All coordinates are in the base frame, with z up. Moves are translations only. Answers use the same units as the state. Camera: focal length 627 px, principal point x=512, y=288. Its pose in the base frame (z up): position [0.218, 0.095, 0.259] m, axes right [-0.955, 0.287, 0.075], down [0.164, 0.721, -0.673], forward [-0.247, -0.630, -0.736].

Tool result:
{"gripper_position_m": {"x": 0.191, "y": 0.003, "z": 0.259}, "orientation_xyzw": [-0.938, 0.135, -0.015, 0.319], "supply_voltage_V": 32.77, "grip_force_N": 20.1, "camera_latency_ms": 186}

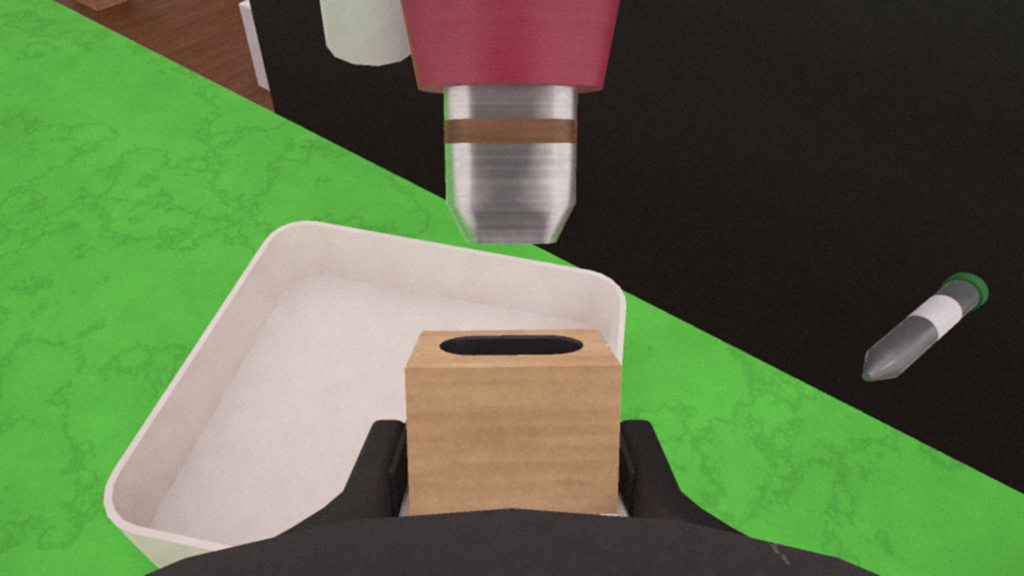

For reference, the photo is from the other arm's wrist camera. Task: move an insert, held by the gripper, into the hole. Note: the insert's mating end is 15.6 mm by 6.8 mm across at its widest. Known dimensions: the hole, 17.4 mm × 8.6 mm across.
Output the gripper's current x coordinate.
0.191 m

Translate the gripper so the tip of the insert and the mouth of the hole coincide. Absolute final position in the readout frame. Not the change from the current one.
{"x": 0.192, "y": 0.011, "z": 0.249}
